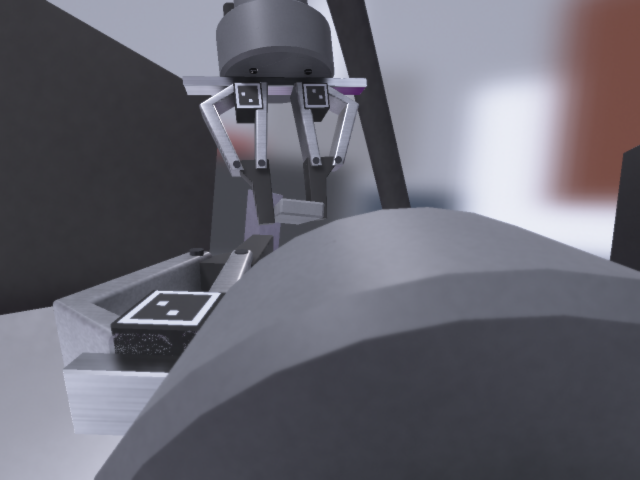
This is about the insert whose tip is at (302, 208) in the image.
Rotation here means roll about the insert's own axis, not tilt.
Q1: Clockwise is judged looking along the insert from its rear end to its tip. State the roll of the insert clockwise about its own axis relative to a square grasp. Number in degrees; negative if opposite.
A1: -10
